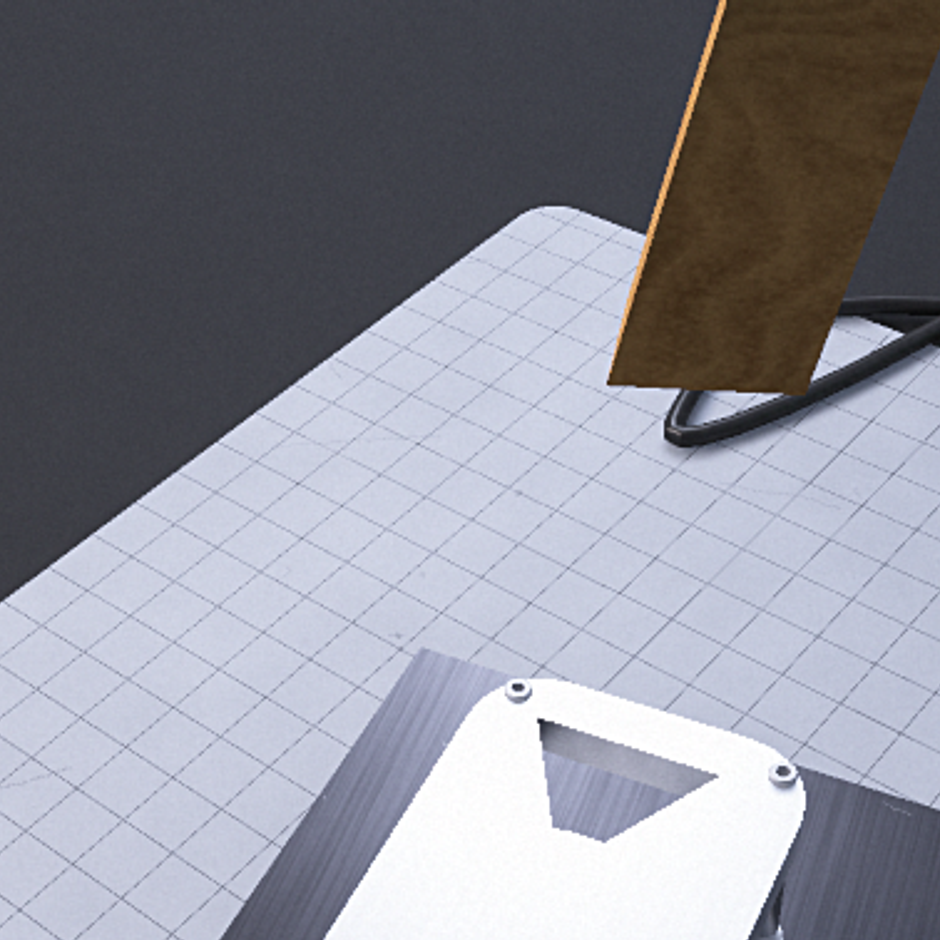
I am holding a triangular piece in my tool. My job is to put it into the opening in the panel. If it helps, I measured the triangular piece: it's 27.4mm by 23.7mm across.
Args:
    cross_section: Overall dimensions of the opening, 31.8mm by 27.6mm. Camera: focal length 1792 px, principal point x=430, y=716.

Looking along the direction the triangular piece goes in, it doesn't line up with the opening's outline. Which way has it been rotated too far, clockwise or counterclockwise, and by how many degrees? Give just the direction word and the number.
clockwise 15

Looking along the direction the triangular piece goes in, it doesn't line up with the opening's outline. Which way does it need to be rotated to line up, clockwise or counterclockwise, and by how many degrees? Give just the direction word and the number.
counterclockwise 15

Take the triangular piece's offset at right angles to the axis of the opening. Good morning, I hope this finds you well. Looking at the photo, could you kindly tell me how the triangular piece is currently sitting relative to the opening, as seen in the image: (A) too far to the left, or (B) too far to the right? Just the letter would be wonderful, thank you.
B

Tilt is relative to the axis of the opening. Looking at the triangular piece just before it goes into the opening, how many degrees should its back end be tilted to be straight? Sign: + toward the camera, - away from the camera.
+13°

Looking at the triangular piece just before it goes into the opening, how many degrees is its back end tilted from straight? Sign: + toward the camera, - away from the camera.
-13°

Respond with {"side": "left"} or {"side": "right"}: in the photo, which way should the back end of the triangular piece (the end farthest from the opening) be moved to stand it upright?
{"side": "left"}

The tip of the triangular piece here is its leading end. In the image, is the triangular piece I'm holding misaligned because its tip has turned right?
No

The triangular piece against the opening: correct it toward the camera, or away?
away

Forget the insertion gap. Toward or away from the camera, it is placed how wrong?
Too much toward the camera

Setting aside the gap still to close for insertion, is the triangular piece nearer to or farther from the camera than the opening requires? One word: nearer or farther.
nearer
